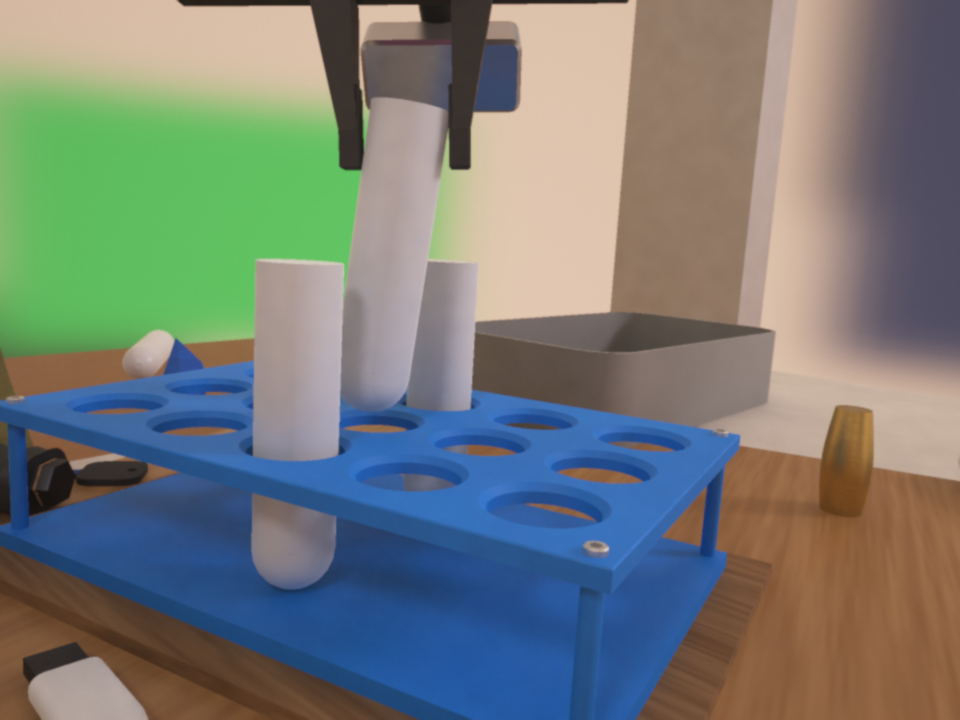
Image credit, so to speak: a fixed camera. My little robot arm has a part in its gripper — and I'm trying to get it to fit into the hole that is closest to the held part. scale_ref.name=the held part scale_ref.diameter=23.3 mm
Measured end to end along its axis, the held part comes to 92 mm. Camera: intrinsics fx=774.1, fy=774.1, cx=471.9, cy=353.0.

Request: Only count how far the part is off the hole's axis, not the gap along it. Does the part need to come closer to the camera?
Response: No.
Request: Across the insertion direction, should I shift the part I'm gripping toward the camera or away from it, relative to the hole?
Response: I should shift it away from the camera.
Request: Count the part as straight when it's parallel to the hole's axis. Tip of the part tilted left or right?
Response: Left
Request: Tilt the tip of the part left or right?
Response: Right
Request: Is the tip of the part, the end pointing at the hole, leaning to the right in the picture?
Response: No
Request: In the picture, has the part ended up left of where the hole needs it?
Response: Yes
